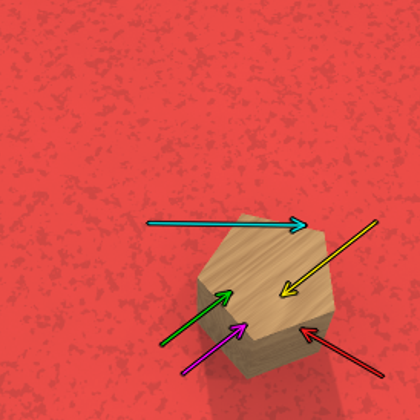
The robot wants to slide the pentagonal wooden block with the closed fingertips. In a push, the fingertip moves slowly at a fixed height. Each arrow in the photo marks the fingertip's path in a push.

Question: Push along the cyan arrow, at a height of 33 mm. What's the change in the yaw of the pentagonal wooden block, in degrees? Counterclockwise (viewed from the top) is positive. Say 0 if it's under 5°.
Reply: -50
